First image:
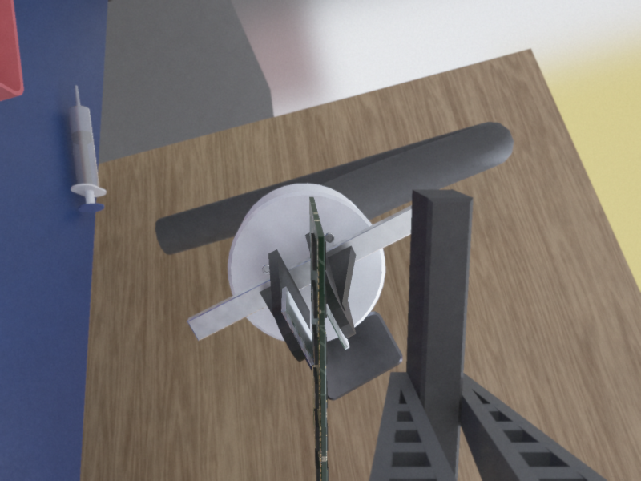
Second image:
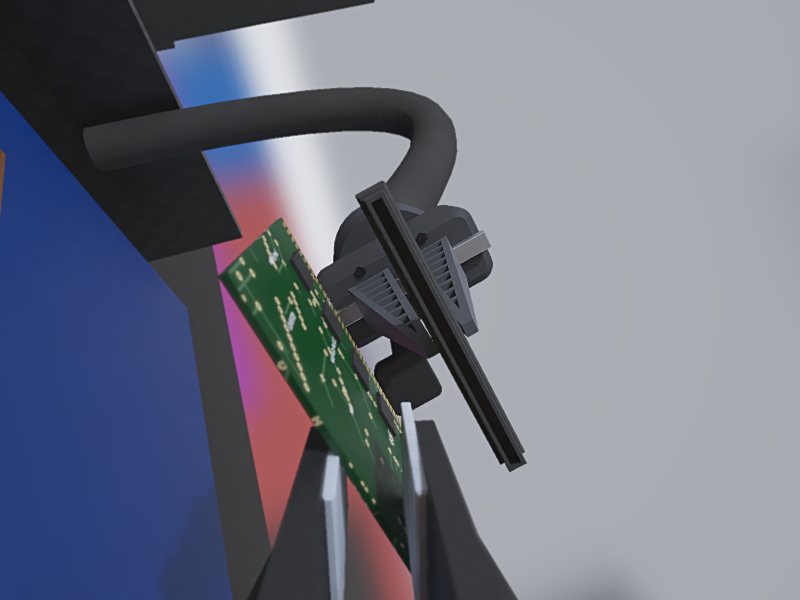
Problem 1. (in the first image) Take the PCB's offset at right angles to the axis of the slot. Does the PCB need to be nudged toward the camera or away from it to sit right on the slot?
Toward it
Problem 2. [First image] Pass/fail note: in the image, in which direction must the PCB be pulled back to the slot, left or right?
Right
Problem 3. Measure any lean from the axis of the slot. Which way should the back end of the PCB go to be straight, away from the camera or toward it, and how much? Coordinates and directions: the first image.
Away from the camera, 3 degrees.
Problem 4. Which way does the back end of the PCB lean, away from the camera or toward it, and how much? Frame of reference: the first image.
Toward the camera, 3 degrees.
